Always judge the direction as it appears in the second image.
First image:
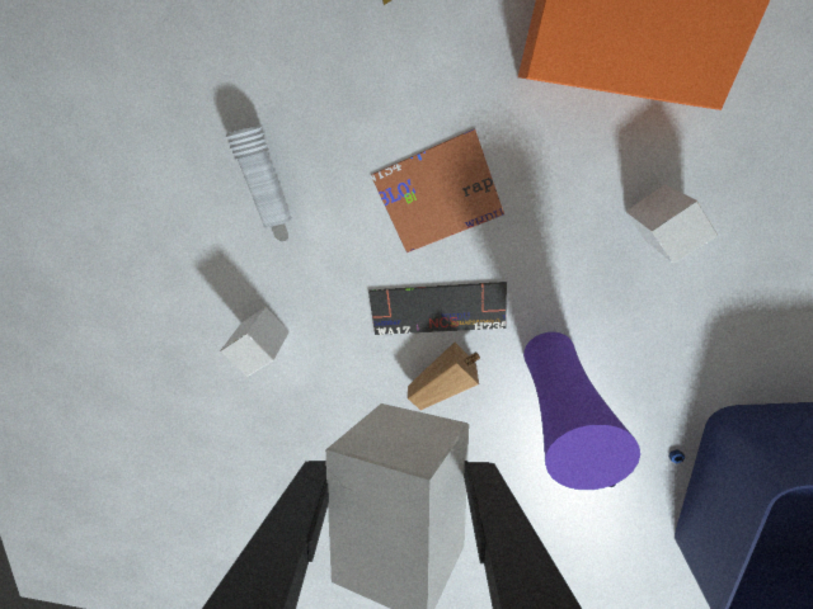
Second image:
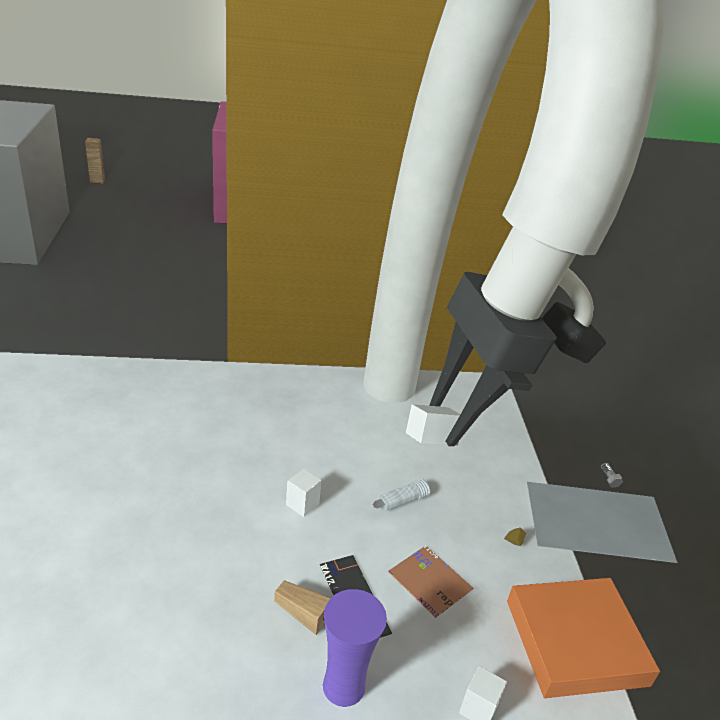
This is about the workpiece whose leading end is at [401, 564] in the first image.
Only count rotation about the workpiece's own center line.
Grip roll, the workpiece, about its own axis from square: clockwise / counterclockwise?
Counterclockwise
